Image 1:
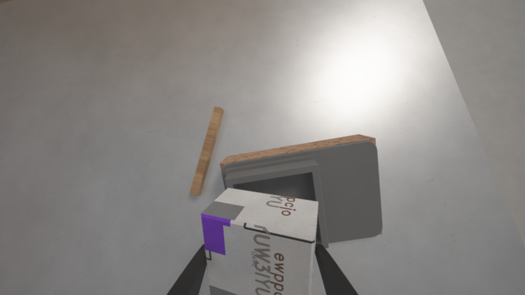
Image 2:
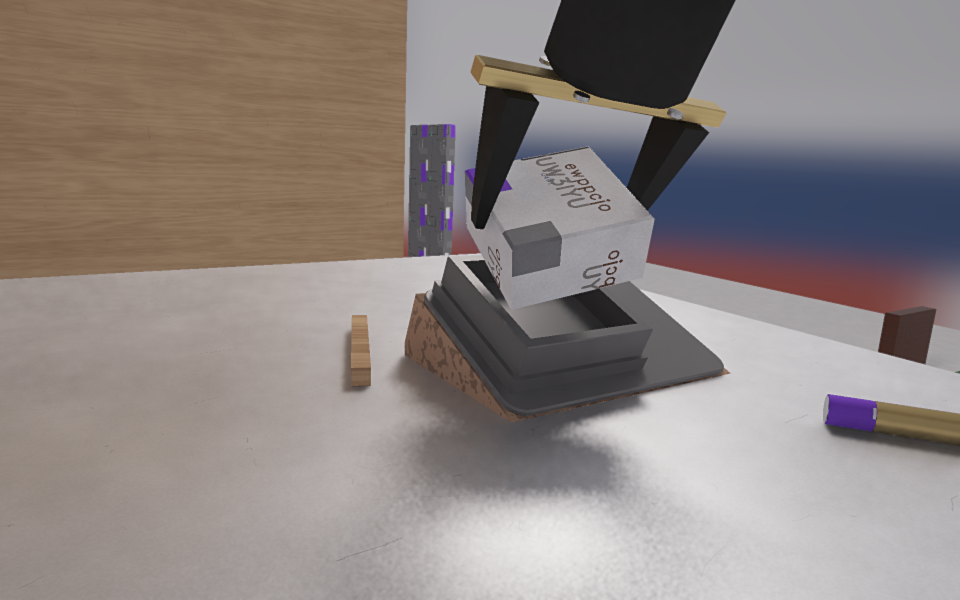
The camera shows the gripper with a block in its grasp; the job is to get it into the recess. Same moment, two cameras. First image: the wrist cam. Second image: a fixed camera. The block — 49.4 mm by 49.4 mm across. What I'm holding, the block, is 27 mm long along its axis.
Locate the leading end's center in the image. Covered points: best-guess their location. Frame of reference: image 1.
x=270, y=232
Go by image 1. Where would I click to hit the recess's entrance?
x=278, y=214
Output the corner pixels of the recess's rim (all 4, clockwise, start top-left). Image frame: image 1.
x=232, y=184, x=312, y=171, x=321, y=243, x=247, y=254
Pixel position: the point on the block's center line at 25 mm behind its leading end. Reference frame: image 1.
x=254, y=269
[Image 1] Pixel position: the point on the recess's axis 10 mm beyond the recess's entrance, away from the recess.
x=279, y=223
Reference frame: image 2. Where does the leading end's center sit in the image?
x=550, y=253
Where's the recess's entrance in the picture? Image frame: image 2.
x=548, y=291
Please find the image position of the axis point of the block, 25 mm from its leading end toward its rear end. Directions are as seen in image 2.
x=554, y=196
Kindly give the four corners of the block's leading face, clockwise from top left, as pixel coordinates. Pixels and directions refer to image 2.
x=470, y=230, x=581, y=206, x=638, y=278, x=512, y=309
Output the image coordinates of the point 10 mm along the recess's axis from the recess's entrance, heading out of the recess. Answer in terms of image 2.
x=556, y=270
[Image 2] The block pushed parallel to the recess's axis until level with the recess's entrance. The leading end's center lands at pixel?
x=536, y=292
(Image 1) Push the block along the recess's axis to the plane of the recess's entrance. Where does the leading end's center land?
x=269, y=215
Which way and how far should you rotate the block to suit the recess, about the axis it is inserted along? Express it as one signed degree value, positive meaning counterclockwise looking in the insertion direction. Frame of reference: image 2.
+9.9°
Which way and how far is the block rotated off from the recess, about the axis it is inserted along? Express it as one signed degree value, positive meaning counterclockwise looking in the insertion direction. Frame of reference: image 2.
-9.9°
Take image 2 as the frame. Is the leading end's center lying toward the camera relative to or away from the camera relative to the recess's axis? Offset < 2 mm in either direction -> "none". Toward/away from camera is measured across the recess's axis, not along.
Toward
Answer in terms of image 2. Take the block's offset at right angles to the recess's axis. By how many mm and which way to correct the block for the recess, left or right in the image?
4 mm right
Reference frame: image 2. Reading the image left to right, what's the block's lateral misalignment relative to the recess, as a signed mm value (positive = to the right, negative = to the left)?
-4 mm
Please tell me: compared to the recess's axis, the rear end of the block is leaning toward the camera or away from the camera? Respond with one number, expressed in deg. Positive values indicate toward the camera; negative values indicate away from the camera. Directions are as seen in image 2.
14.5
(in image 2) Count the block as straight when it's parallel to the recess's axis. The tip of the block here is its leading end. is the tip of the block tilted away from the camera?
yes
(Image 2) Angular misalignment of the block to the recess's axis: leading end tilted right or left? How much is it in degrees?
Right, 11.5°
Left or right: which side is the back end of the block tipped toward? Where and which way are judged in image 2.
Left
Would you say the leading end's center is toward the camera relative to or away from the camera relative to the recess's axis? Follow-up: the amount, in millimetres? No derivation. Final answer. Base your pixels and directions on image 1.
0 mm
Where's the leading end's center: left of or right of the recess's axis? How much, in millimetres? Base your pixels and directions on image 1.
Left, 6 mm
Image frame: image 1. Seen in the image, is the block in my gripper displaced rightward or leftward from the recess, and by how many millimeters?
Leftward, 6 mm
